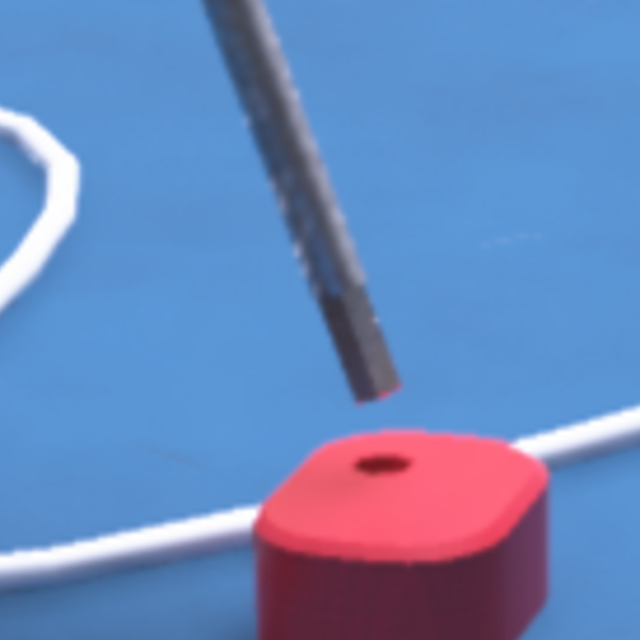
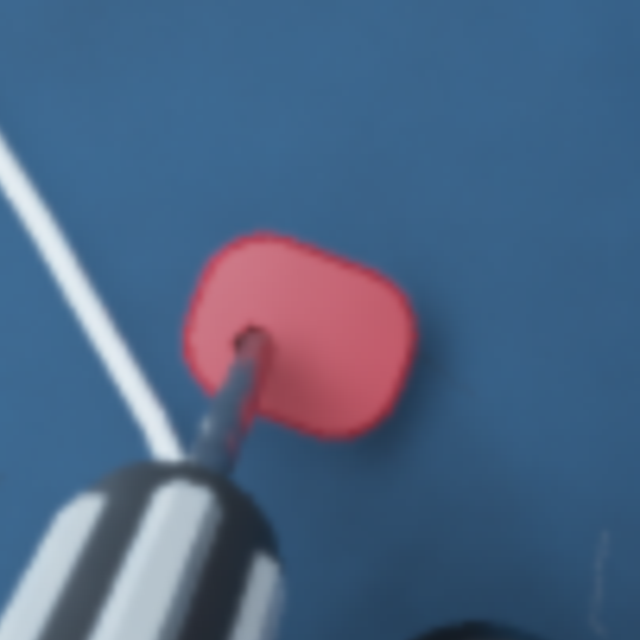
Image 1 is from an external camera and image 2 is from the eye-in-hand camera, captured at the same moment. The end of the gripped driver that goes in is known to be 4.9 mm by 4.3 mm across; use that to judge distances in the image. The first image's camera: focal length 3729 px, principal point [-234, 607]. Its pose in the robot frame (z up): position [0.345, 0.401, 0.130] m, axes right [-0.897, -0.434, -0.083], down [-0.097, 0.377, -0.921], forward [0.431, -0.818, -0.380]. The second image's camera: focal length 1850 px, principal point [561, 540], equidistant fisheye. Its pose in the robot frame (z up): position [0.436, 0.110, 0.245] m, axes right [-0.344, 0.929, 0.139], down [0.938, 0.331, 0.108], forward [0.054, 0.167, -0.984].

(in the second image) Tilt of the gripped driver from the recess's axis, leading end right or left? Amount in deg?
6° right
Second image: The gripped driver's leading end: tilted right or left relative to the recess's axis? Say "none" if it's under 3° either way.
Right
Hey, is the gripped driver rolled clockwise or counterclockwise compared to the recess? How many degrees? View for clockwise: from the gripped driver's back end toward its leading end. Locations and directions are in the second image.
Unclear from this view: probably between 9° clockwise and 29° counterclockwise. A closer look or another angle would help.
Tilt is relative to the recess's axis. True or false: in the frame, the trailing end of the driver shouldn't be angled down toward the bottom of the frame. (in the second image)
True
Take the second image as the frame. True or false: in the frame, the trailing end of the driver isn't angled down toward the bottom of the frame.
False
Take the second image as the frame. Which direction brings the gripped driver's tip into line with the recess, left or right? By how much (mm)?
0.6 mm left
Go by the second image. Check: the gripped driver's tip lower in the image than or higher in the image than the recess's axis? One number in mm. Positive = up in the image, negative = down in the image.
-0.2
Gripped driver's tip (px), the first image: [378, 393]
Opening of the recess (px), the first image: [382, 463]
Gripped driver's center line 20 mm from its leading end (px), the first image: [299, 181]
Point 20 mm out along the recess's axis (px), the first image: [377, 246]
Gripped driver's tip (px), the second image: [257, 349]
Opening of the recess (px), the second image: [253, 347]
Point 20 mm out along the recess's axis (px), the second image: [249, 348]
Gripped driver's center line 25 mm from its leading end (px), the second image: [227, 424]
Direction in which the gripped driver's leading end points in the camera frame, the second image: [-0.02, -0.41, 0.91]
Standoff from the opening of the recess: 6.8 mm
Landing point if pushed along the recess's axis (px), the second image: [258, 349]
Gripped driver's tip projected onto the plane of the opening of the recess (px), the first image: [380, 466]
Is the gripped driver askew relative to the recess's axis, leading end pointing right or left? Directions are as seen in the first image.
Right
